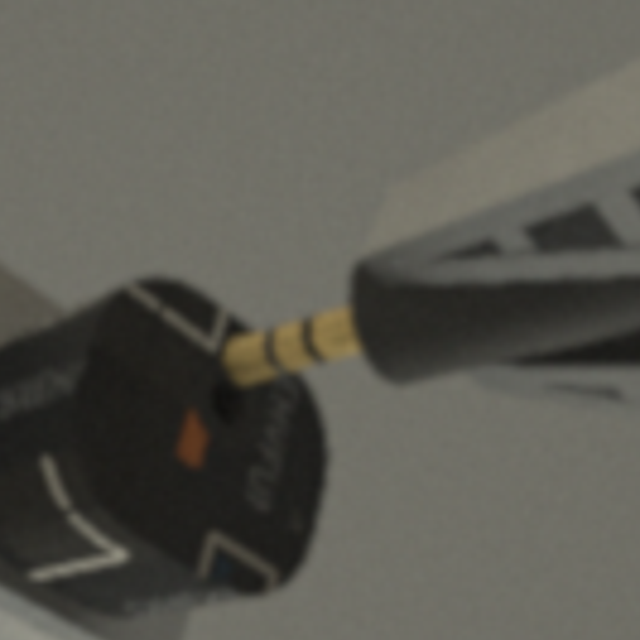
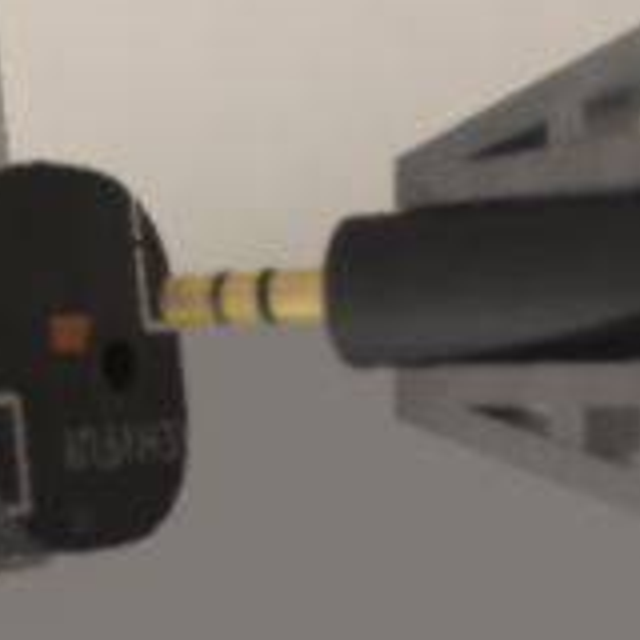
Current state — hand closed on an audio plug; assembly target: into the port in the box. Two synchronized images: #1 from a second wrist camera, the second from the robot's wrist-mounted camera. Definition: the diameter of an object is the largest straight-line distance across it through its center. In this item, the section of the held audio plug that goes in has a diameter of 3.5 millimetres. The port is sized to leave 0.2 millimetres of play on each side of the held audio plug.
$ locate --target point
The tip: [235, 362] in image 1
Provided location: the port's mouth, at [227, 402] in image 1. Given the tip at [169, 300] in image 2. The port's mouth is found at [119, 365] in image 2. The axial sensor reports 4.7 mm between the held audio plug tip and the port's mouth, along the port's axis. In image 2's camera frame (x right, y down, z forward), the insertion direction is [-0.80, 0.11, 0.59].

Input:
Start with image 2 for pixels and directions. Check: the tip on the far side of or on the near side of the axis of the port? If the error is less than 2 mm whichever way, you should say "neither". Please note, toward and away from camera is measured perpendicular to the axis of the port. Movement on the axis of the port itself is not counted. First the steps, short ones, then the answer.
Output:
Image 2: tip at [169, 300], port at [119, 365]
Image 1: tip at [235, 362], port at [227, 402]
Let g be the gap along the axis, d the offset away from image 2's camera, and s the offset downward in image 2
s ≈ -3.8 mm
In image 2 it looks 4.0 mm out along the axis: 0.79 g + 0.61 d + 0.01 s = 4.0
In image 1 it looks -2.7 mm across the axis (down is positive): -0.8 d + 0.6 s = -2.7
Solving: g = 4.7 mm, d = 0.5 mm
Answer: neither
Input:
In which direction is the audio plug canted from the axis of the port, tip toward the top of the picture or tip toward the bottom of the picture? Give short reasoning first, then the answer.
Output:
Tip at [169, 300]
30 mm back along its center line: [614, 280]
If it were straight, that would be at [604, 222]
The difference has a component of 59.5 px toward the bottom of the picture
At about 17.94 px/mm, that's 59.5 / 17.94 = 3.3 mm
Its rear end leans asin(3.3 / 30) = 6° that way, so its tip points toward the top of the picture
Answer: up
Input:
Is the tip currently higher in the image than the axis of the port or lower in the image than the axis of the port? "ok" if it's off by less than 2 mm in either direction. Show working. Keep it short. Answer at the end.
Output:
Tip at [169, 300], port at [119, 365]
Gap along the axis ≈ 4.7 mm
Pushed straight in, it lands at [115, 310]
Its miss has a component of 54.8 px toward the top of the picture
Scale that way ≈ 14.45 px/mm
Offset = 54.8 / 14.45 = 3.8 mm
Answer: higher
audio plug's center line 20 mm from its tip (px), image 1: [462, 298]
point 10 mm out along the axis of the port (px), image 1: [318, 373]
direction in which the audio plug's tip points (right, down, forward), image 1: [-0.75, 0.20, 0.63]
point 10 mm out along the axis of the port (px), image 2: [239, 346]
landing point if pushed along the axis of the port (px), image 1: [194, 376]
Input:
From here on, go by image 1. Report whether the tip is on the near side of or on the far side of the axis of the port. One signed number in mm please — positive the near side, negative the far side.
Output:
2.6
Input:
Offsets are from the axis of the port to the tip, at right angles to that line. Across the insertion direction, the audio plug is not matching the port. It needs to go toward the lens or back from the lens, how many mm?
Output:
Back from the lens, 2.6 mm.
